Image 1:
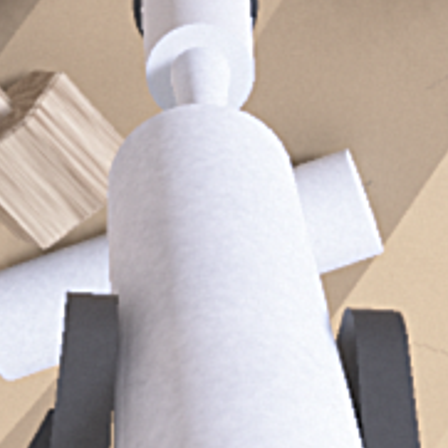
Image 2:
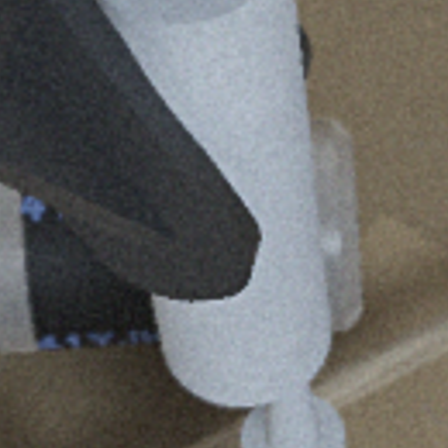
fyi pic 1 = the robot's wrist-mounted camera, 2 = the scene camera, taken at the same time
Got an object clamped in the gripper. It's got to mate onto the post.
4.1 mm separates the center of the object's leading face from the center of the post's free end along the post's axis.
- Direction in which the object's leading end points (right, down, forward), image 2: [0.02, 0.53, 0.85]
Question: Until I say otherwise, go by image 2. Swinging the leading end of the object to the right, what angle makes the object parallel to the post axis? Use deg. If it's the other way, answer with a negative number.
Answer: -1
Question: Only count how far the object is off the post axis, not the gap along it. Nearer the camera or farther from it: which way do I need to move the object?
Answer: Nearer the camera.
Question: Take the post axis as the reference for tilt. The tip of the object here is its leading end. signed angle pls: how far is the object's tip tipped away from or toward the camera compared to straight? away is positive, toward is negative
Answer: +2°
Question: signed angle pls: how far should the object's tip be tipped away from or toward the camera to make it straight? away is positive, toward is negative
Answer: -2°
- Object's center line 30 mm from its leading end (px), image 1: x=231, y=413
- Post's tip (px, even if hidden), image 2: x=287, y=368
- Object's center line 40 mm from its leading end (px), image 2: x=200, y=41
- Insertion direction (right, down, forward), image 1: [-0.05, -0.42, 0.91]
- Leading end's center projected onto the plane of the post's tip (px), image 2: x=249, y=361
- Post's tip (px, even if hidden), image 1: x=203, y=126
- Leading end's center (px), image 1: x=200, y=187
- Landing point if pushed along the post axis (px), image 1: x=198, y=164
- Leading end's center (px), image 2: x=247, y=334
